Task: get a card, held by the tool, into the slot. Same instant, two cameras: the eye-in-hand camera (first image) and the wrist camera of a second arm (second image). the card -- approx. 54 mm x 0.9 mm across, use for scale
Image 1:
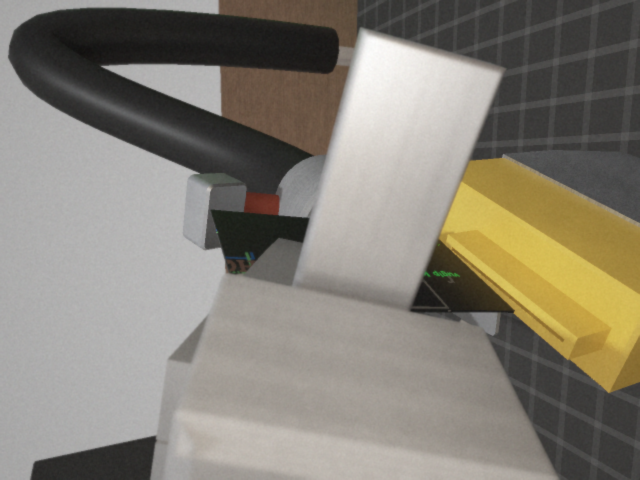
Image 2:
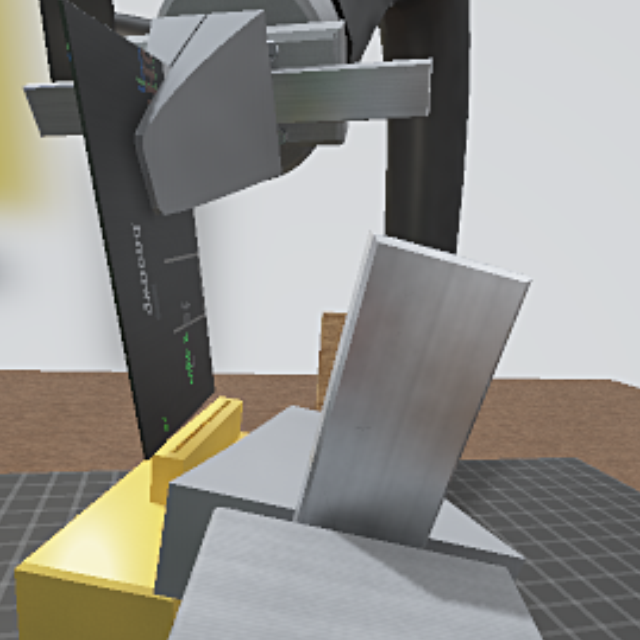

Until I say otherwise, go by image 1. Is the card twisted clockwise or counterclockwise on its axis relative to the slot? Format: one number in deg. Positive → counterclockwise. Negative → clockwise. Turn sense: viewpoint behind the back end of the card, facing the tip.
0
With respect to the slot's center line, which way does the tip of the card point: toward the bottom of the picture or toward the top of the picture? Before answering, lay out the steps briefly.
Tip at (465, 265)
50 mm back along its center line: (337, 258)
If it were straight, that would be at (337, 288)
The difference has a component of 29.1 px toward the top of the picture
At about 3.2 px/mm, that's 29.1 / 3.2 = 9.1 mm
Its back end leans asin(9.1 / 50) = 10° that way, so its tip points toward the bottom of the picture
So: down
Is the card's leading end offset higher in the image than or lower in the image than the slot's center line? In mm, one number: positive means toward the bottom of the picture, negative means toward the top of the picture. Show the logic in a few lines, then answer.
Tip at (465, 265), slot at (499, 288)
Gap along the axis ≈ 4.2 mm
Pushed straight in, it lands at (474, 263)
Its miss has a component of 29.6 px toward the top of the picture
Scale that way ≈ 2.92 px/mm
Offset = 29.6 / 2.92 = 10.1 mm
So: -10.1
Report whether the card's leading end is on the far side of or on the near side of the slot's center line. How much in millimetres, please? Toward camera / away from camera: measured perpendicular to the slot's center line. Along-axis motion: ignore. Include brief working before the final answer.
Image 1: tip at (465, 265), slot at (499, 288)
Image 2: tip at (185, 421), slot at (205, 422)
Let g be the gap along the axis, d the offset away from image 1's camera, and s the offset downward in image 1
s ≈ -10.1 mm
In image 1 it looks 9.0 mm out along the axis: 0.76 g + 0.65 d + 0.03 s = 9.0
In image 2 it looks -0.1 mm out along the axis: 0.95 g - 0.29 d + 0.13 s = -0.1
Solving: g = 4.2 mm, d = 9.4 mm
So: far side, 9.4 mm
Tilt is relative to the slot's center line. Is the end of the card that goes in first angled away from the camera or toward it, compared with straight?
away
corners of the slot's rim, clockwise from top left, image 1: (453, 248), (560, 337), (559, 340), (452, 250)
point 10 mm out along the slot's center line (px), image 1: (475, 293)
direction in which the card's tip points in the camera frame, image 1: [0.92, 0.06, 0.40]
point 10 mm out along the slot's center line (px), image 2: (207, 391)
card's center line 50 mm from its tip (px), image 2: (156, 226)
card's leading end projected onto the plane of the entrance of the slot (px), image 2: (184, 435)
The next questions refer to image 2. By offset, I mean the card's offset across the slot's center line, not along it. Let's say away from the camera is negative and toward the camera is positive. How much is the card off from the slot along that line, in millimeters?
+12.5 mm
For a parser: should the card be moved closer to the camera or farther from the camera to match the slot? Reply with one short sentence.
It should be moved farther from the camera.
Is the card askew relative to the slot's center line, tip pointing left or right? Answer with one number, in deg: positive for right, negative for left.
11
